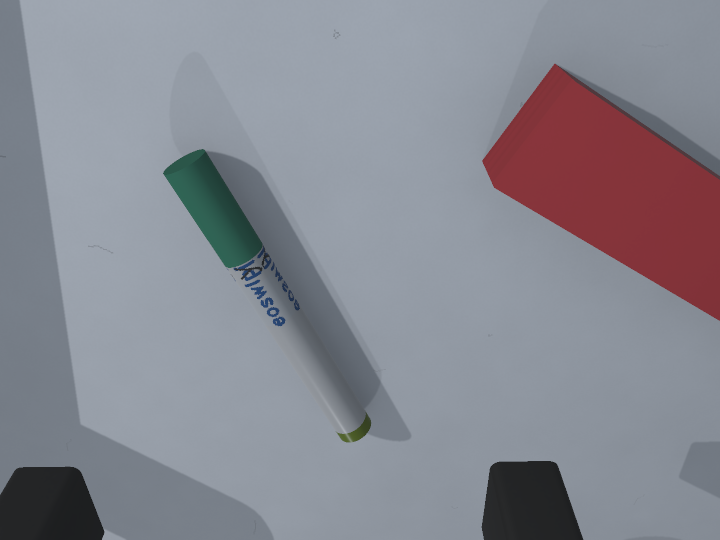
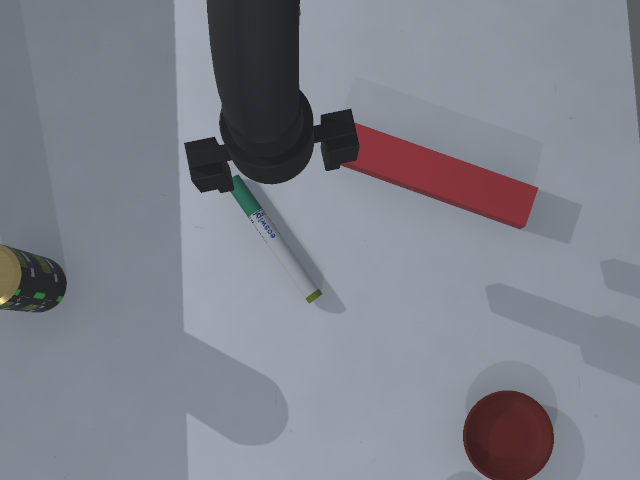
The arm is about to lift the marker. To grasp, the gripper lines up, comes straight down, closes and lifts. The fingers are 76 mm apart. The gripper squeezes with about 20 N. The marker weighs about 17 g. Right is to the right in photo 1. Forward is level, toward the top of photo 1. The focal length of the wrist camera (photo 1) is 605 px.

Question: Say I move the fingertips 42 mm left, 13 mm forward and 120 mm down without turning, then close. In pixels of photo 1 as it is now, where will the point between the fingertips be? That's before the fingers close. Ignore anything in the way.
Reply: [201, 185]

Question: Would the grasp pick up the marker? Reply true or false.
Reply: true
